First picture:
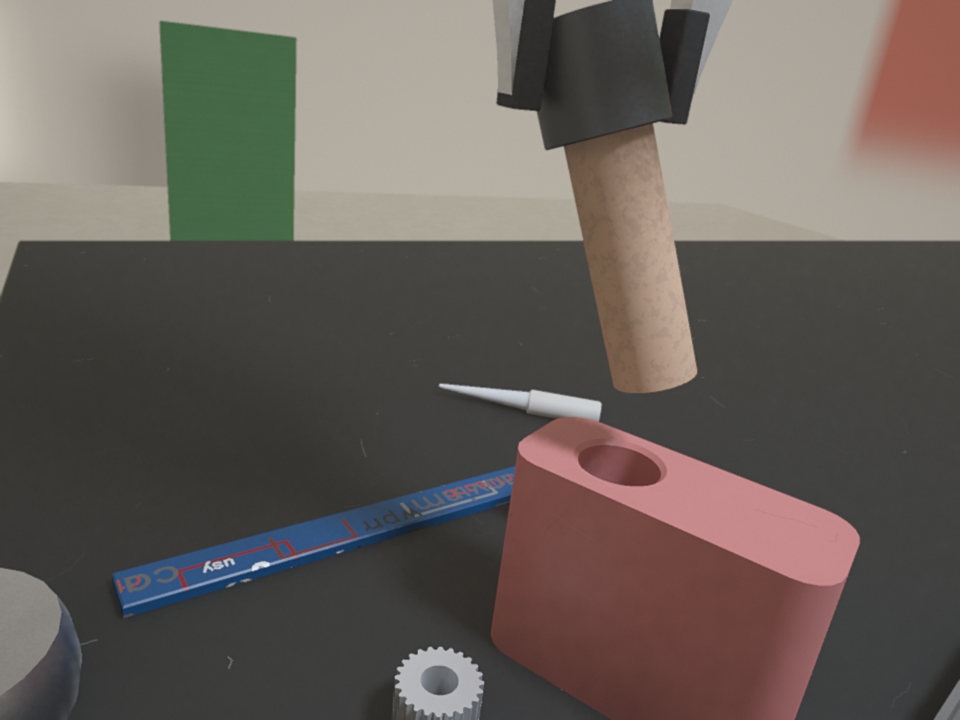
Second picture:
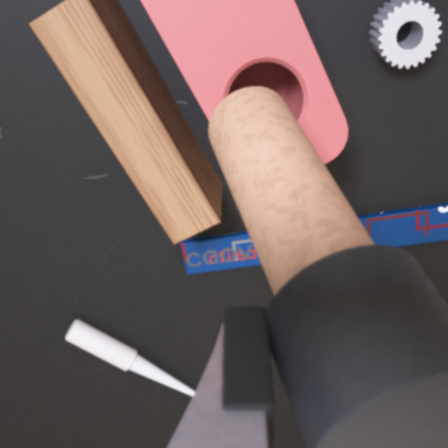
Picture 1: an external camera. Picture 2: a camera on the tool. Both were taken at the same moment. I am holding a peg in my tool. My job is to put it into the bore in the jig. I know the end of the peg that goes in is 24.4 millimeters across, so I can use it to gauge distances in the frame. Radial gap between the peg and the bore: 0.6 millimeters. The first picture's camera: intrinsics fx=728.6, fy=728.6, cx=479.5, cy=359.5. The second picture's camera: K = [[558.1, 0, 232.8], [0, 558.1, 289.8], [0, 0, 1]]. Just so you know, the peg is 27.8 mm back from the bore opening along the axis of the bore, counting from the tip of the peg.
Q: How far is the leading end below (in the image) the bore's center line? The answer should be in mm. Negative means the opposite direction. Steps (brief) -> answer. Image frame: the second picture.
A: Leading end at [249, 126], bore at [265, 103]
Gap along the axis ≈ 27.8 mm
Pushed straight in, it lands at [247, 102]
Its miss has a component of 1.0 px toward the top of the picture
Scale that way ≈ 3.08 px/mm
Offset = 1.0 / 3.08 = 0.3 mm
Answer: -0.3

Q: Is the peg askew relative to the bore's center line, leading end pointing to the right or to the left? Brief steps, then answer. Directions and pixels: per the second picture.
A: Leading end at [249, 126]
50 mm back along its center line: [308, 239]
If it were straight, that would be at [254, 192]
The difference has a component of 57.1 px to the right
At about 4.46 px/mm, that's 57.1 / 4.46 = 12.8 mm
Its rear end leans asin(12.8 / 50) = 15° that way, so its leading end points to the left
Answer: left

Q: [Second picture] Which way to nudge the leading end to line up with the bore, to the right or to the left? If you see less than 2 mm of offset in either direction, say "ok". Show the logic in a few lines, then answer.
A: Leading end at [249, 126], bore at [265, 103]
Gap along the axis ≈ 27.8 mm
Pushed straight in, it lands at [247, 102]
Its miss has a component of 18.5 px to the left
Scale that way ≈ 3.0 px/mm
Offset = 18.5 / 3.0 = 6.2 mm
Answer: right

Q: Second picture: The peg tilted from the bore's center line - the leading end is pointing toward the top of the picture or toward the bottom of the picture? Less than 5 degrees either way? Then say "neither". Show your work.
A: Leading end at [249, 126]
50 mm back along its center line: [308, 239]
If it were straight, that would be at [254, 192]
The difference has a component of 53.5 px toward the bottom of the picture
At about 4.09 px/mm, that's 53.5 / 4.09 = 13.1 mm
Its rear end leans asin(13.1 / 50) = 15° that way, so its leading end points toward the top of the picture
Answer: up
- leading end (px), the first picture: [654, 377]
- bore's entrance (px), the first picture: [620, 461]
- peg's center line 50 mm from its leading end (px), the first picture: [622, 210]
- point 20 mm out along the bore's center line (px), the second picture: [268, 119]
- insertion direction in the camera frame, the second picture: [0.00, -0.54, 0.84]
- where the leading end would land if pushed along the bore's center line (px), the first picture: [636, 459]

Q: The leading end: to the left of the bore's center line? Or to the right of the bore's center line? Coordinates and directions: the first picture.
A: right

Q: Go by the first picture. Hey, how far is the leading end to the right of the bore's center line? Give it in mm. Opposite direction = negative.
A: 4.8
